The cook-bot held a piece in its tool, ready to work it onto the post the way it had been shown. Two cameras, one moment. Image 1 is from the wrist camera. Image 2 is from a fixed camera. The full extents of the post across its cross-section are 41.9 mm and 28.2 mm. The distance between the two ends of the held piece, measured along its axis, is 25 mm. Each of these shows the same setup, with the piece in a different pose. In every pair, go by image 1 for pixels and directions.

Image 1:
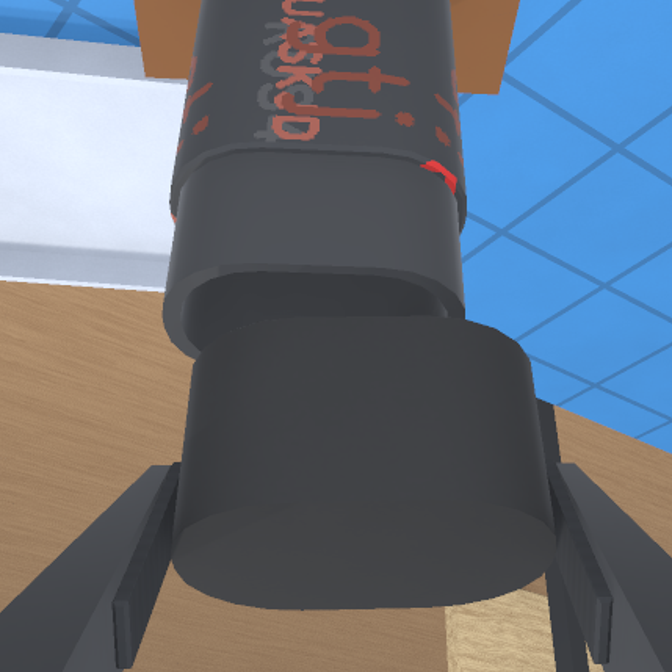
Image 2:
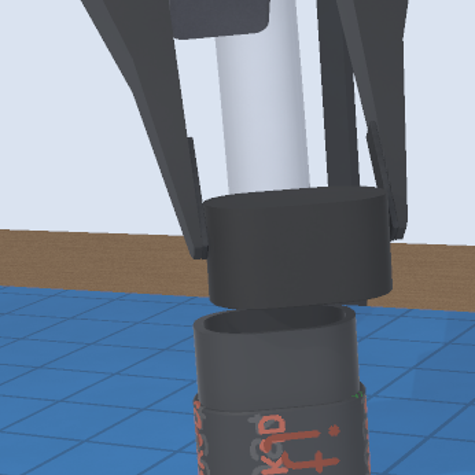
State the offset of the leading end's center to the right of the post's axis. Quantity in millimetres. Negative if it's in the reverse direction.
6.7
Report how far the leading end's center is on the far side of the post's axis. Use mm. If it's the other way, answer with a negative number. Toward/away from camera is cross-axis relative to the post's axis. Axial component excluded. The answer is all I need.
4.4
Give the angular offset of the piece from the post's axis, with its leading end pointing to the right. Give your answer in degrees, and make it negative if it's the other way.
-1
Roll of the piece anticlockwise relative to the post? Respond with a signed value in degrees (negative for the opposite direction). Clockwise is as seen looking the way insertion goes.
3
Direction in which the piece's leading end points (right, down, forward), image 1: [-0.03, -0.76, 0.65]

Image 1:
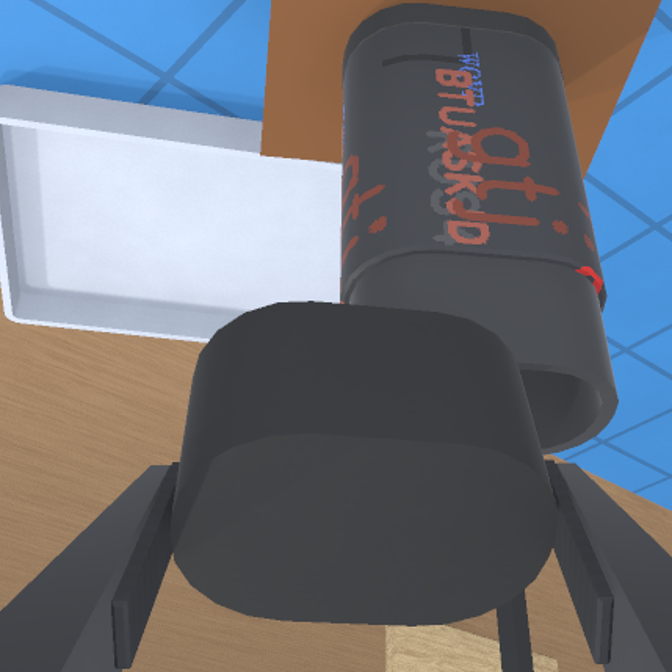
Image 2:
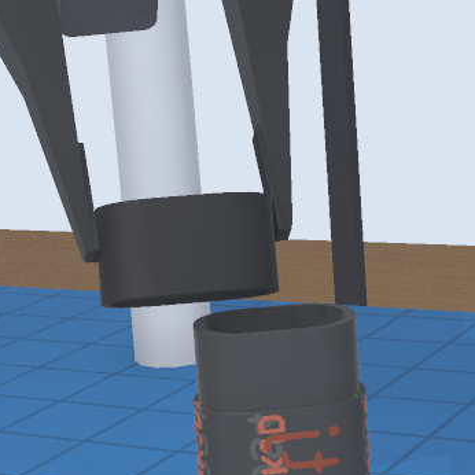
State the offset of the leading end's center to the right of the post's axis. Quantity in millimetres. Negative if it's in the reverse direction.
-18.4
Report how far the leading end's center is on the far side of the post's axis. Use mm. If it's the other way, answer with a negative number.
-13.8
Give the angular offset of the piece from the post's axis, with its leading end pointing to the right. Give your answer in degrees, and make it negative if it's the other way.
-4
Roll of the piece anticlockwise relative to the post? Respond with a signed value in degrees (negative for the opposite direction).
-1
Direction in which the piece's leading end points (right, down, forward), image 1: [-0.07, -0.54, 0.84]
